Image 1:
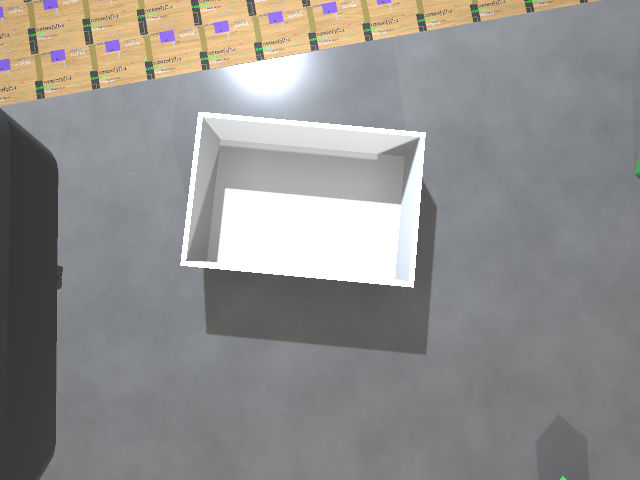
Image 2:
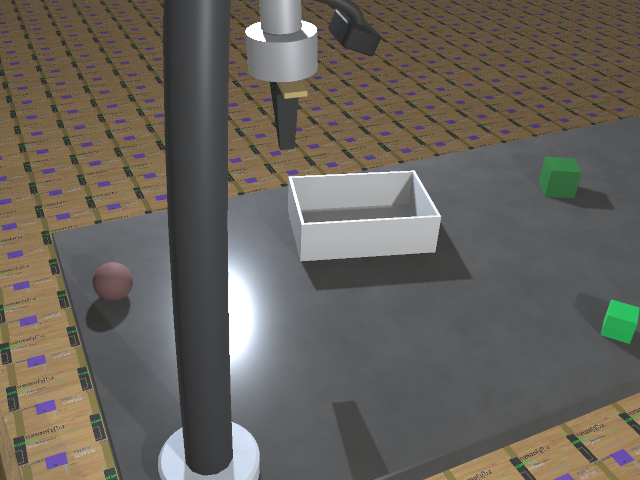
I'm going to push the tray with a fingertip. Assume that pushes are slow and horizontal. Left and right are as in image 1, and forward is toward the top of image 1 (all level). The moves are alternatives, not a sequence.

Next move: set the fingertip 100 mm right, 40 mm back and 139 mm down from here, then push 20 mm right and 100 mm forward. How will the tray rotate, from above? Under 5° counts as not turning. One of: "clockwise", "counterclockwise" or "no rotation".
no rotation

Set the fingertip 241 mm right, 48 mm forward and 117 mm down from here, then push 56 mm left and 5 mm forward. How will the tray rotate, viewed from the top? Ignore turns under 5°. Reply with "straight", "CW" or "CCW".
straight

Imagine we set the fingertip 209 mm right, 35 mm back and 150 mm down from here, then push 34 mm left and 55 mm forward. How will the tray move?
It slides, and turns counterclockwise by about 15° (seen from above).

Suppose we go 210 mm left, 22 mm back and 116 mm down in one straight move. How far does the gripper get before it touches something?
All the way

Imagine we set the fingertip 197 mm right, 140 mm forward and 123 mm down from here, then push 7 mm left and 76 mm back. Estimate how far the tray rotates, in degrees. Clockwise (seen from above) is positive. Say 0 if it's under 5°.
23

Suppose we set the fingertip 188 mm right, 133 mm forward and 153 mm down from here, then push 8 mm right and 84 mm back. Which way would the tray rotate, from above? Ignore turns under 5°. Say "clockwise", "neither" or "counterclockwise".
clockwise

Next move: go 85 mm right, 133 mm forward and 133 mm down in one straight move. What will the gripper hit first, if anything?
The tray

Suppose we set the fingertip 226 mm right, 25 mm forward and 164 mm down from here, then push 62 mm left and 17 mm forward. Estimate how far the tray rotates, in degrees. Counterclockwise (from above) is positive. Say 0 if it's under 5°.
0

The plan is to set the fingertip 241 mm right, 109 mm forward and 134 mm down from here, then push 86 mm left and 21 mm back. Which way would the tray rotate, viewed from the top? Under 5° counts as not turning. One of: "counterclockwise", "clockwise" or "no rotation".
counterclockwise

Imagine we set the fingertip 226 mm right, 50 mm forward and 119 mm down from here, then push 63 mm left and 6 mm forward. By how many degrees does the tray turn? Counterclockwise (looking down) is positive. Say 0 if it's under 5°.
0
